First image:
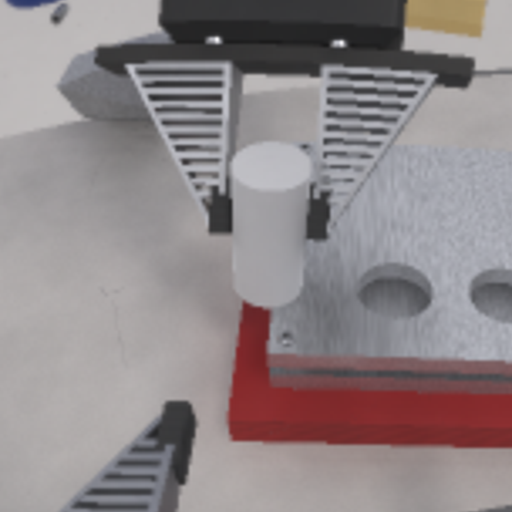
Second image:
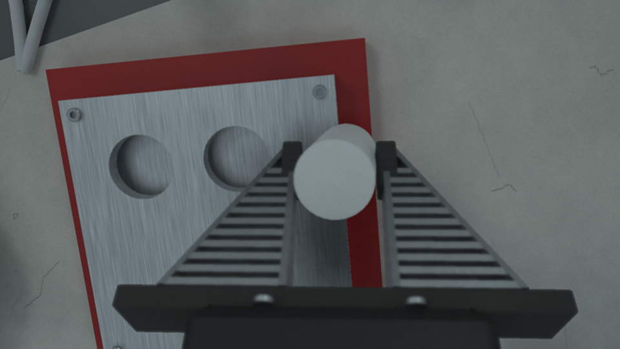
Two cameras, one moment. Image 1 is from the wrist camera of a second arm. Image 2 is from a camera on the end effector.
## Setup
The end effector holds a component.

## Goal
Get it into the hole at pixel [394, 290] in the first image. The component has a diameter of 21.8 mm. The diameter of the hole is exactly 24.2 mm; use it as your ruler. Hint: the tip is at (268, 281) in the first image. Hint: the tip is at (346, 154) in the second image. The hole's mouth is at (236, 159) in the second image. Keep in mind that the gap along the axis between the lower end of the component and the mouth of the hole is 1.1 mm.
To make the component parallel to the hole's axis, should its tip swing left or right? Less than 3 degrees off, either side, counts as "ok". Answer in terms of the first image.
right

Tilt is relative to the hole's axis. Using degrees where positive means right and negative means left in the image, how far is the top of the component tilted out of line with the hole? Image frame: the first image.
5°

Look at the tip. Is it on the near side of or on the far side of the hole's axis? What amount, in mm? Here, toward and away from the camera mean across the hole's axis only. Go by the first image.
2.8 mm to the far side

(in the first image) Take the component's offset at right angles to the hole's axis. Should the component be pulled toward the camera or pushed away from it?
pulled

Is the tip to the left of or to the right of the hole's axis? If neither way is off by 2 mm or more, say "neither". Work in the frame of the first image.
left

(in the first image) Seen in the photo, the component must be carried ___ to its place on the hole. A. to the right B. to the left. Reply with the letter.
A
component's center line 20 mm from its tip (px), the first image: (269, 236)
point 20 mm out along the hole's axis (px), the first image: (399, 244)
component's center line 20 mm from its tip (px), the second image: (341, 163)
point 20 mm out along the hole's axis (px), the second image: (224, 169)
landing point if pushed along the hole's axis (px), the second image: (346, 154)
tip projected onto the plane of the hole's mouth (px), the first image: (268, 283)

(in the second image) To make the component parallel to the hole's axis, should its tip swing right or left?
left

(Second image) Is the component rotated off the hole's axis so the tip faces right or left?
right
